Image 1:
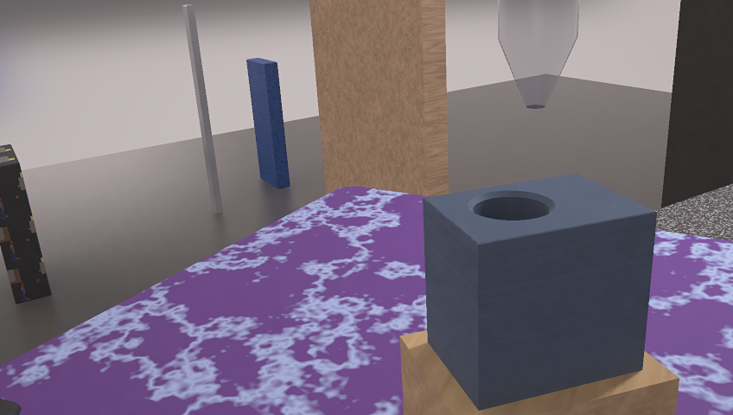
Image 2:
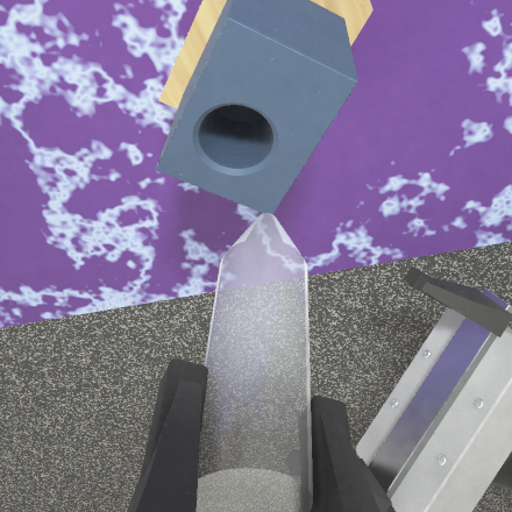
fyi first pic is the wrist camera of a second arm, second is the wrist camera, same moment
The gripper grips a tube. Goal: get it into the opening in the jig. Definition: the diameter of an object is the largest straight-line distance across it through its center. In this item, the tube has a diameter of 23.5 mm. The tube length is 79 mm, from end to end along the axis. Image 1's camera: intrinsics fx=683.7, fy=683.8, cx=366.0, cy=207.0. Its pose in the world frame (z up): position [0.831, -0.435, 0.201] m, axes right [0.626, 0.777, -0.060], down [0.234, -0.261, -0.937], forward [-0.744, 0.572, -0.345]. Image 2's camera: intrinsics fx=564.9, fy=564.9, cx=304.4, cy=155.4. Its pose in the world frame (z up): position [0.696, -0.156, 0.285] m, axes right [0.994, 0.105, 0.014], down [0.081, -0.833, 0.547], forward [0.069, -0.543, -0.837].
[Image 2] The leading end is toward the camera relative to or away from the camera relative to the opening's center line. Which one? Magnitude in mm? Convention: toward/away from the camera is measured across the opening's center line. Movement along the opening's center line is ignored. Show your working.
Image 2: leading end at [266, 220], opening at [235, 140]
Image 1: leading end at [535, 106], opening at [510, 204]
Let g be the gap along the axis, d the offset away from image 2's camera, and s the offset to the right in image 2
s ≈ 12.9 mm
In image 2 it looks 21.9 mm out along the axis: 0.53 g + 0.85 d - 0.05 s = 21.9
In image 1 it looks 30.5 mm out along the axis: 0.94 g - 0.26 d - 0.23 s = 30.5
Solving: g = 36.6 mm, d = 3.7 mm
=> Away, 3.7 mm
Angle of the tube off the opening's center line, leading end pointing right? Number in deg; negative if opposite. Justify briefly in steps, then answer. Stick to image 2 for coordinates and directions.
Leading end at [266, 220]
50 mm back along its center line: [257, 364]
If it were straight, that would be at [257, 364]
The difference has a component of 0.0 px left
At about 4.46 px/mm, that's 0.0 / 4.46 = 0.0 mm
Its back end leans asin(0.0 / 50) = 0° that way
=> 0
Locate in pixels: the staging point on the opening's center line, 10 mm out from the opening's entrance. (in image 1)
[511, 177]
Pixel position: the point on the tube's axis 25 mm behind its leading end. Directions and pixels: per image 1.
[537, 23]
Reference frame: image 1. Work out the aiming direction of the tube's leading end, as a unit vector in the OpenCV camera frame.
[0.06, 0.94, 0.35]
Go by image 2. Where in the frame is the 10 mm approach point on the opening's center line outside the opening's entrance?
[233, 156]
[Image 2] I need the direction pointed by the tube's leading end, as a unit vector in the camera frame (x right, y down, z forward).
[-0.01, -0.55, 0.84]
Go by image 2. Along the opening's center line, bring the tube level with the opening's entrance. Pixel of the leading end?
[271, 153]
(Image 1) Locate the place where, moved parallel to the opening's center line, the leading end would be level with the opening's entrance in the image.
[532, 216]
